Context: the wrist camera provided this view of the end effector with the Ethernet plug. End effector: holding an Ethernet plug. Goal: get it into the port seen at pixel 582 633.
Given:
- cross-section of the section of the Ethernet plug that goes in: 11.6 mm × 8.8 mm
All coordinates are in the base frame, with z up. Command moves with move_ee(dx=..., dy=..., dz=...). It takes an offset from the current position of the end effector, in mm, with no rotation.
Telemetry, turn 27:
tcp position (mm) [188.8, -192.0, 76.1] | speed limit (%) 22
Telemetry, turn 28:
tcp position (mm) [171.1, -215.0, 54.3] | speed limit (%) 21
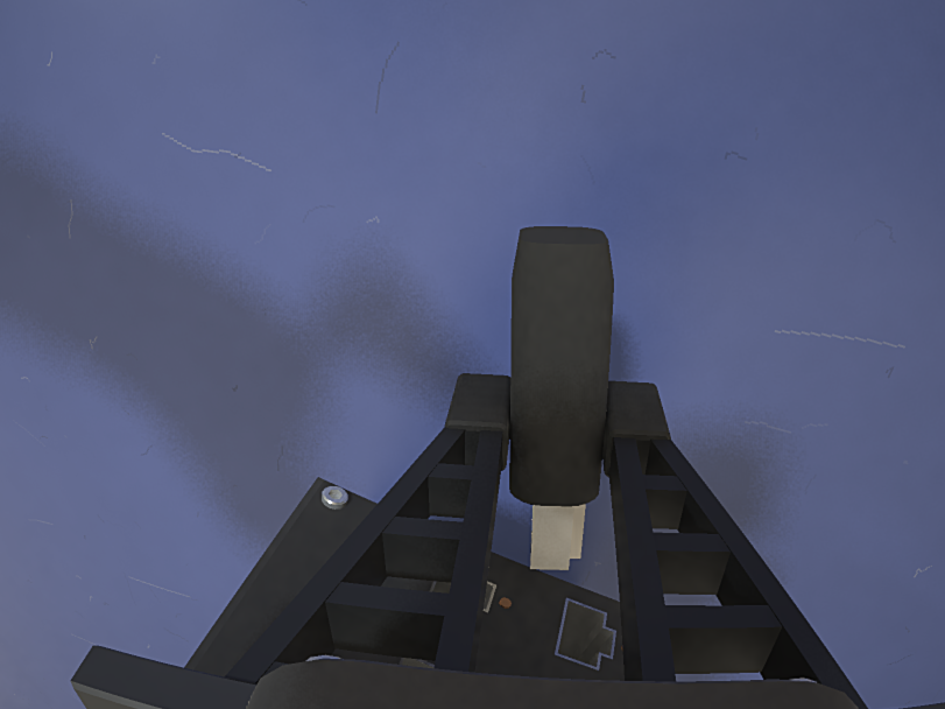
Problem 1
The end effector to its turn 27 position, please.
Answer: move_ee(dx=17.7, dy=23.0, dz=21.8)

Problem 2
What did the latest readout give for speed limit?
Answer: 21%

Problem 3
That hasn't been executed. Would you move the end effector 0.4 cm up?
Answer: move_ee(dx=0.0, dy=0.0, dz=4.0)
